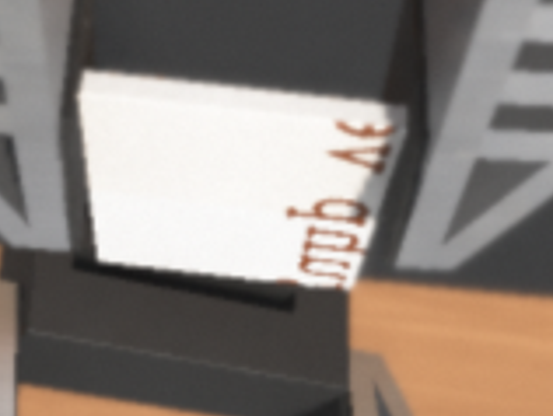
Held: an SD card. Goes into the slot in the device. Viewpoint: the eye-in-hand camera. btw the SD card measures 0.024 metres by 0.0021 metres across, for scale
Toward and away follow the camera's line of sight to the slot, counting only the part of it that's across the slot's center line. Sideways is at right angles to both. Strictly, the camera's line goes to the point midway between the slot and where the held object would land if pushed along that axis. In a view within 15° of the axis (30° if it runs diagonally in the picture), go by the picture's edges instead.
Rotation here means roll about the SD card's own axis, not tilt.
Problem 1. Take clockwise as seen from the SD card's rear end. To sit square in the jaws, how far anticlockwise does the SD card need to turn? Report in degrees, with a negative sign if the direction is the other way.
3.8
